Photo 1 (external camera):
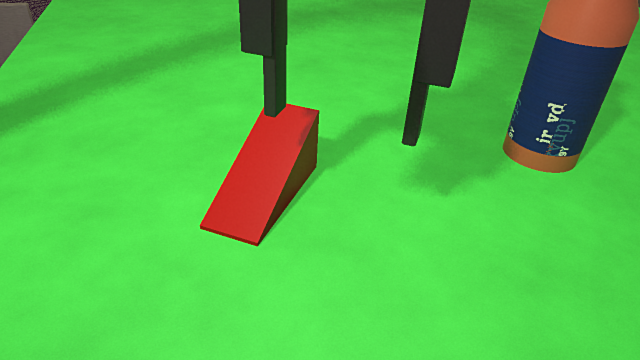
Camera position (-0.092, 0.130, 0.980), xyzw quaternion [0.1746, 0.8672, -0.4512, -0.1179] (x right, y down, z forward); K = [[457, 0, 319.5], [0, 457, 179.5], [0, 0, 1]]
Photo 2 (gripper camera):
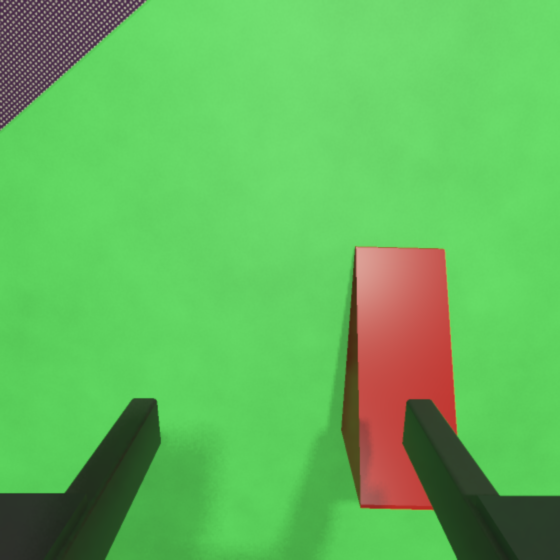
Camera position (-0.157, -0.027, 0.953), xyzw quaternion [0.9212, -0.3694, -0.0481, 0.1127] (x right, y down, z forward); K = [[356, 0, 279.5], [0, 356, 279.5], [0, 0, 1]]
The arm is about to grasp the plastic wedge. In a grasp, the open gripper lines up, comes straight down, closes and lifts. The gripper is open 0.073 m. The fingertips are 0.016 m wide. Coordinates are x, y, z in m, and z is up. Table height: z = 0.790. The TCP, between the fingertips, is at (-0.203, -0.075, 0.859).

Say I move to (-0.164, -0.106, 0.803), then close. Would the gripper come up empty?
No.

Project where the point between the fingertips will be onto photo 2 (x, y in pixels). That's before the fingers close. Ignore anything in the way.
(393, 334)

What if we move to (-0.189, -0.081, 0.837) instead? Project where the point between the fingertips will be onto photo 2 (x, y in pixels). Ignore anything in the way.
(321, 368)

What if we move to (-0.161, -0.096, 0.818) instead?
(394, 327)

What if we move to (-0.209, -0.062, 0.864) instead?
(235, 416)

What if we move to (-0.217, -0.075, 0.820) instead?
(257, 382)

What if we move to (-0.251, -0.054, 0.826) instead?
(159, 406)

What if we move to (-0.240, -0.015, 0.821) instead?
(110, 319)

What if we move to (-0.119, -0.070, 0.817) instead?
(435, 206)

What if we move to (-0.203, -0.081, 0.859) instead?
(294, 432)
